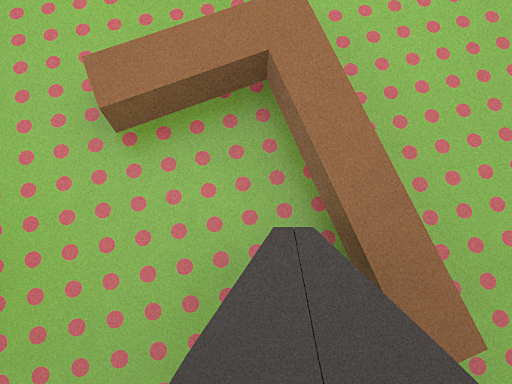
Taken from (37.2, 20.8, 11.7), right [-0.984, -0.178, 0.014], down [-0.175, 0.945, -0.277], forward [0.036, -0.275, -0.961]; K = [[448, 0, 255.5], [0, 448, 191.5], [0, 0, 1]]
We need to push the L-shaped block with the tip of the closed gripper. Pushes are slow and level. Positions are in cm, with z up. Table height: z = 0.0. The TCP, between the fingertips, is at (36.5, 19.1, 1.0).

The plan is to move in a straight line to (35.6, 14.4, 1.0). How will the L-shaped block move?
It slides, and turns counterclockwise by about 30° (seen from above).
